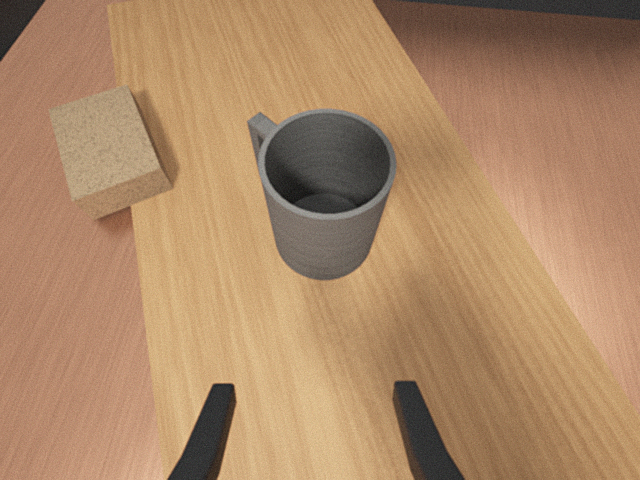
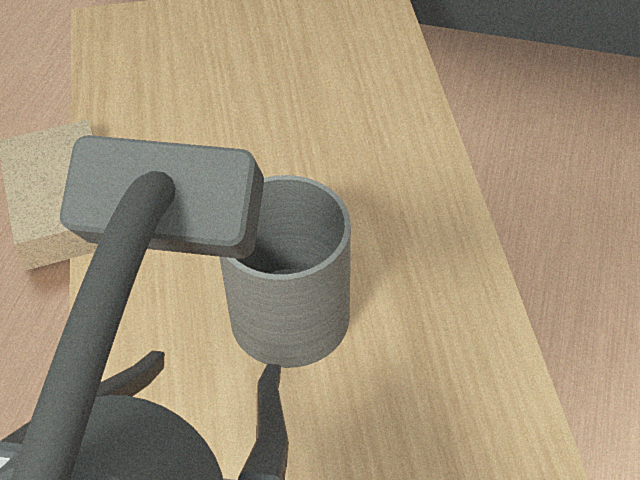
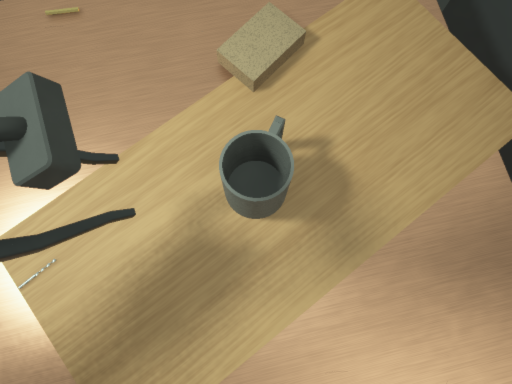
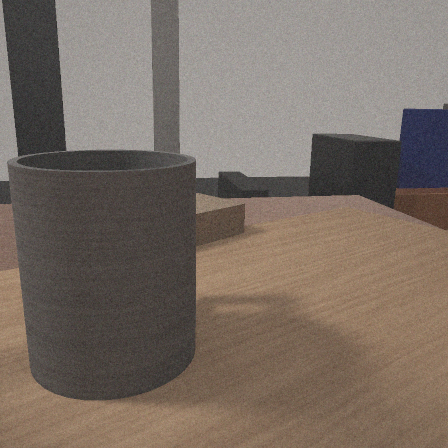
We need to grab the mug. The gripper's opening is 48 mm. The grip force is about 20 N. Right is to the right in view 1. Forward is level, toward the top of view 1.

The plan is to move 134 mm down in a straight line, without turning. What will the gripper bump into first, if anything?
Nothing
